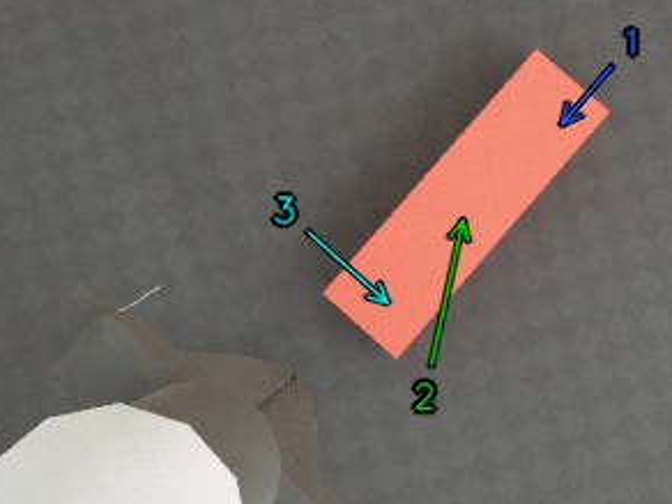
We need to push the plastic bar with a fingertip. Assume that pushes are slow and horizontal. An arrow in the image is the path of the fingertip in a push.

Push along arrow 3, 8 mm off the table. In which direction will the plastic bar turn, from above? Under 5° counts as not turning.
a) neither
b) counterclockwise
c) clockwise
b
